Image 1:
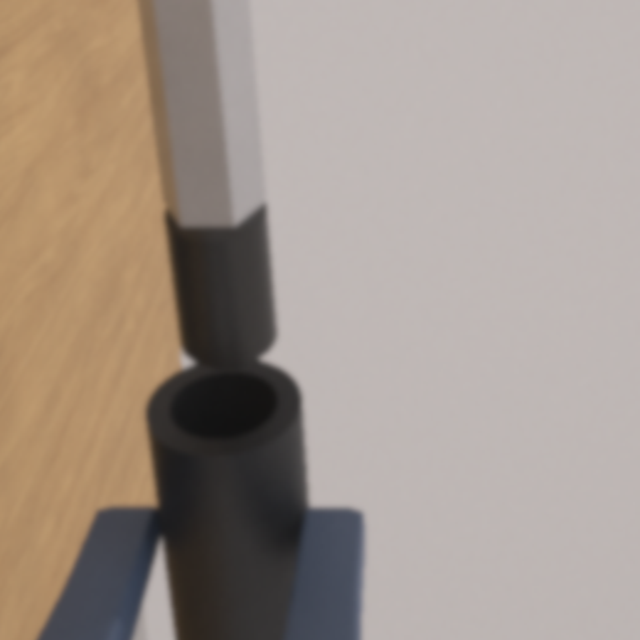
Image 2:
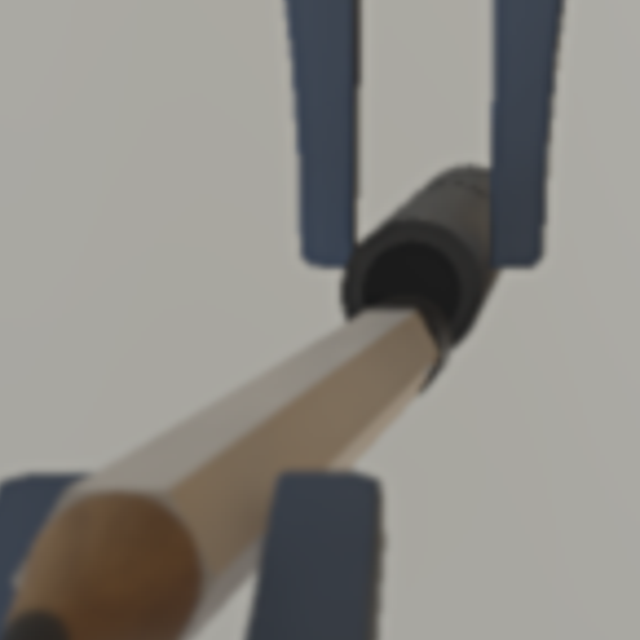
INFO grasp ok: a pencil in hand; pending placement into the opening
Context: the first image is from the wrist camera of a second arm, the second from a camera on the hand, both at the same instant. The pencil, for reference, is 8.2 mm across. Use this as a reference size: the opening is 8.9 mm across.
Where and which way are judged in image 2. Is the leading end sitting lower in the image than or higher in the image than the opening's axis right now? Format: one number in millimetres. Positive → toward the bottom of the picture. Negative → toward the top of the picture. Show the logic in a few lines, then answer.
Leading end at [407, 341], opening at [411, 291]
Gap along the axis ≈ 3.0 mm
Pushed straight in, it lands at [410, 336]
Its miss has a component of 45.3 px toward the bottom of the picture
Scale that way ≈ 11.34 px/mm
Offset = 45.3 / 11.34 = 4.0 mm
Answer: 4.0
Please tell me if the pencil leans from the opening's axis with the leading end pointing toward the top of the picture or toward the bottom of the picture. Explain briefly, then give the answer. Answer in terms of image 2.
Leading end at [407, 341]
50 mm back along its center line: [341, 395]
If it were straight, that would be at [342, 435]
The difference has a component of 40.2 px toward the top of the picture
At about 14.68 px/mm, that's 40.2 / 14.68 = 2.7 mm
Its rear end leans asin(2.7 / 50) = 3° that way, so its leading end points toward the bottom of the picture
Answer: Down
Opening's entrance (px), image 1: [224, 404]
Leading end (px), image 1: [229, 345]
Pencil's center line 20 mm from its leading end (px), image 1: [208, 142]
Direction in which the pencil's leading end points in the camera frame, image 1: [0.00, 0.86, 0.52]
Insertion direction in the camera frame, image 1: [0.00, 0.88, 0.47]
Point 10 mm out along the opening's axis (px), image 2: [401, 304]
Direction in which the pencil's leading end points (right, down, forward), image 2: [-0.01, 0.15, 0.99]
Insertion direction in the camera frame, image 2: [-0.02, 0.09, 1.00]
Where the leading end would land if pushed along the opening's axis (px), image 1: [232, 374]
